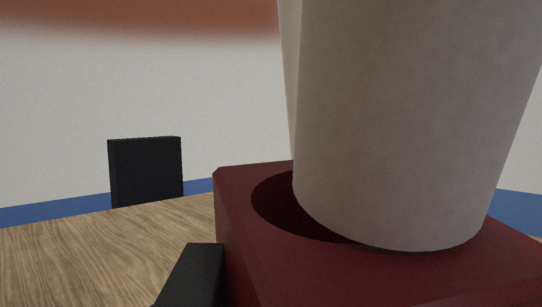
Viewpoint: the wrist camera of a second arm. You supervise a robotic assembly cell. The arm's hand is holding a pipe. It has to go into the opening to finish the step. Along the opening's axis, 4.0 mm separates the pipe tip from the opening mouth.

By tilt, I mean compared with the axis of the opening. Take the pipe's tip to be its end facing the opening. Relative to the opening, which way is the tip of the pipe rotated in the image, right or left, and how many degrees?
Left, 4 degrees
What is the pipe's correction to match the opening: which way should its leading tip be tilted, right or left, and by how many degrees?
Right, 4 degrees
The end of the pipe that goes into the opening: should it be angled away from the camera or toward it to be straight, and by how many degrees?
Toward the camera, 10°
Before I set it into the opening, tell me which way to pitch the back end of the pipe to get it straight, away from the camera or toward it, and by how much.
Away from the camera by 10°
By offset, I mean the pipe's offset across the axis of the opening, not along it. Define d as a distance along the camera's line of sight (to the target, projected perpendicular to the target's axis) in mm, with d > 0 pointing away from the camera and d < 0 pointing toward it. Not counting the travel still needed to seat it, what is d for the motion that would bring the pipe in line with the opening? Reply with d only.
4
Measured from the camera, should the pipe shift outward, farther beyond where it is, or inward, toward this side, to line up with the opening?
Outward
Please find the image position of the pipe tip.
[382, 187]
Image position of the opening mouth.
[340, 196]
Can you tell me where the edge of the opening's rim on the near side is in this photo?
[331, 242]
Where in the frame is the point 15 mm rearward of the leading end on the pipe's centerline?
[398, 105]
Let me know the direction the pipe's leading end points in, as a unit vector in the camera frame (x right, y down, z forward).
[-0.02, 0.89, 0.46]
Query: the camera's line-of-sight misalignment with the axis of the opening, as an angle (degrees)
67
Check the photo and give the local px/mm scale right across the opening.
5.3
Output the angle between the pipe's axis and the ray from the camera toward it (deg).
59
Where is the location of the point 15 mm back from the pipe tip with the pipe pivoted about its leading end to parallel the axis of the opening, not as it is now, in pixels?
[390, 101]
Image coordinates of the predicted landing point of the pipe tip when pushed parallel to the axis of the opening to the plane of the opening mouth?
[380, 209]
